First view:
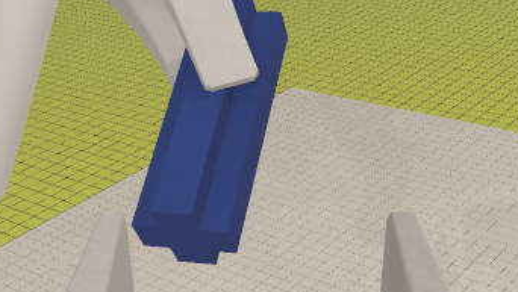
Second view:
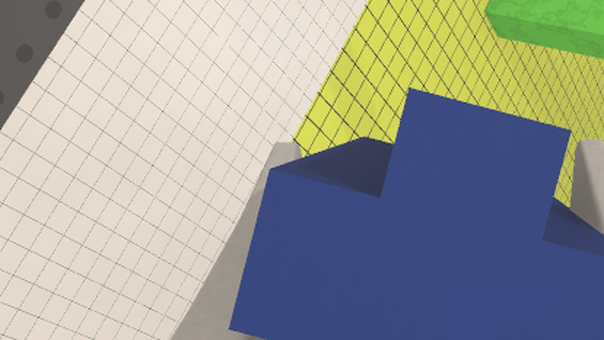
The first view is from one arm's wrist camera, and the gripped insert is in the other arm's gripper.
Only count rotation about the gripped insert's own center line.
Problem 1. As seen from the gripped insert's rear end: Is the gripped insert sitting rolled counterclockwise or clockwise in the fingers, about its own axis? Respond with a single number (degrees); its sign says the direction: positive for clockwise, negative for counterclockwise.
15
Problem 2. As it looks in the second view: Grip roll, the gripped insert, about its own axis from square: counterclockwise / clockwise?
clockwise
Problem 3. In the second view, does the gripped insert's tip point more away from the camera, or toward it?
away
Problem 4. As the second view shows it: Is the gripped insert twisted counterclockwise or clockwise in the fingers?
clockwise
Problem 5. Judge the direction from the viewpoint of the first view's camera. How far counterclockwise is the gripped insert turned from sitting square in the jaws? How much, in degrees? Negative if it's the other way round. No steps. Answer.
15
